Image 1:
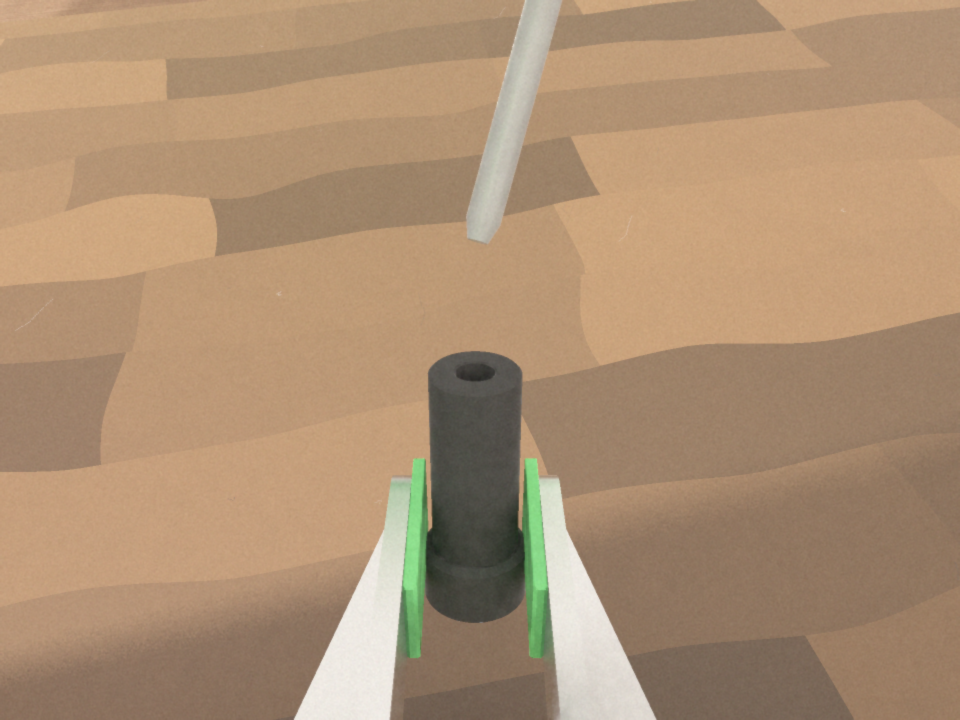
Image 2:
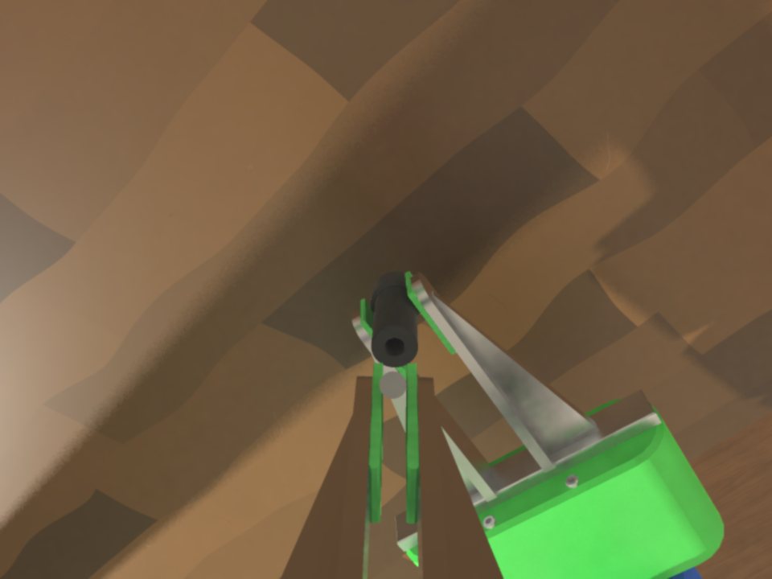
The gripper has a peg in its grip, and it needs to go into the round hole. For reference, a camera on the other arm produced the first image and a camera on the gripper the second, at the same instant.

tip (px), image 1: (477, 241)
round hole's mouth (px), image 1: (475, 371)
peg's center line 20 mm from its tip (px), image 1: (517, 96)
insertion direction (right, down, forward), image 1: [0.00, 0.89, 0.46]
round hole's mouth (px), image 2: (394, 347)
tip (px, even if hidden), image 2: (397, 385)
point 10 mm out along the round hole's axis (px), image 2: (394, 363)
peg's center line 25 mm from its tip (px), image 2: (396, 385)
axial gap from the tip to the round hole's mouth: 20.4 mm
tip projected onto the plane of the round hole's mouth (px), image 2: (398, 350)
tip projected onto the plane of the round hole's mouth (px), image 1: (477, 375)
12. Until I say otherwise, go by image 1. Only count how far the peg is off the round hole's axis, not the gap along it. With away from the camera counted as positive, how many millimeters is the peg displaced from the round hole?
-1.5 mm
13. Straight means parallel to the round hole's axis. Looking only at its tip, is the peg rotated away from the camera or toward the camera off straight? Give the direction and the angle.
Toward the camera, 26°
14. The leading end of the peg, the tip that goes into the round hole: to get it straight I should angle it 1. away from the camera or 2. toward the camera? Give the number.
1
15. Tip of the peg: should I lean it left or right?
Right.
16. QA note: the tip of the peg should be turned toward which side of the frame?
Right
